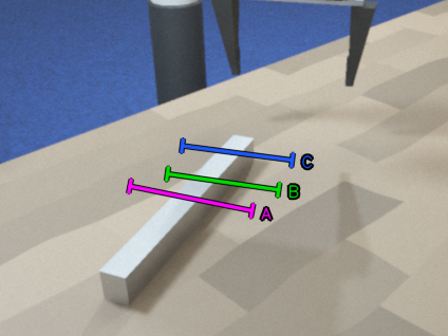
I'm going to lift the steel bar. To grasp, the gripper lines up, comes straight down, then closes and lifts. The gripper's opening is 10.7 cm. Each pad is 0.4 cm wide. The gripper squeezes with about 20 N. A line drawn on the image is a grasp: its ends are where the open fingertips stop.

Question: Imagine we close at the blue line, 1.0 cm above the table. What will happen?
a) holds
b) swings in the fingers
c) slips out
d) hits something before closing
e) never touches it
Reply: b
